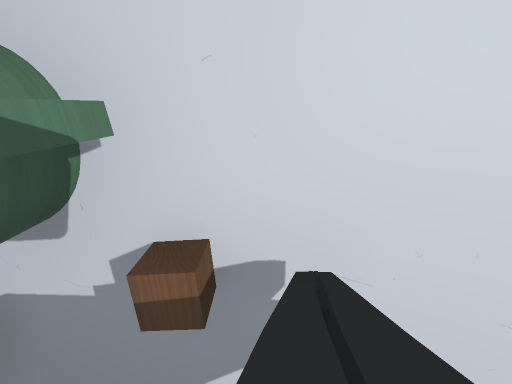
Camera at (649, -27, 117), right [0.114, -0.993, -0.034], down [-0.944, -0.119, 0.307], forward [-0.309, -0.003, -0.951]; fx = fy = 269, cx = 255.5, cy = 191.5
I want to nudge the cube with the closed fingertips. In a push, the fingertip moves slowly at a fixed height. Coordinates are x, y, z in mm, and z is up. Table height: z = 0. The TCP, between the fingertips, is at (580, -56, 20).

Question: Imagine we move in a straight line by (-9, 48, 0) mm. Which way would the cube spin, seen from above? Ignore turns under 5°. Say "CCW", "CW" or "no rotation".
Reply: no rotation

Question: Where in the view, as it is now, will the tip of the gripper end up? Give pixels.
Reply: (197, 289)

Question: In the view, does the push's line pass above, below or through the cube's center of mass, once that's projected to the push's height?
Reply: Through it
